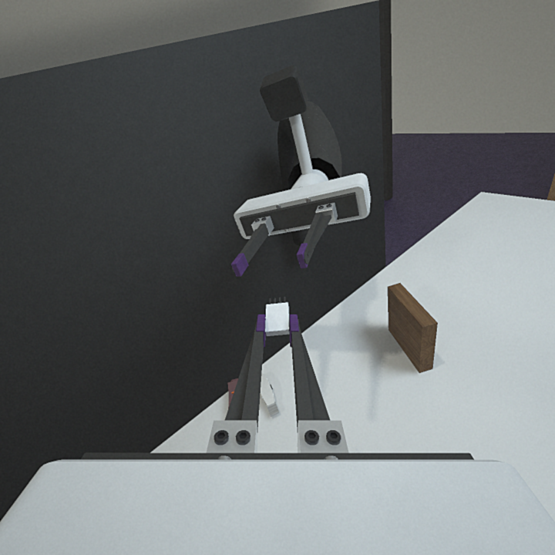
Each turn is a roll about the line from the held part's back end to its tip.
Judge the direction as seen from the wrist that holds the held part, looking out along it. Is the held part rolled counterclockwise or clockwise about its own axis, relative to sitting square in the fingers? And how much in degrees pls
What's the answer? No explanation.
counterclockwise, 8°

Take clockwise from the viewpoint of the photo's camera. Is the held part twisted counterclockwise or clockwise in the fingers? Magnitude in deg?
counterclockwise, 8°
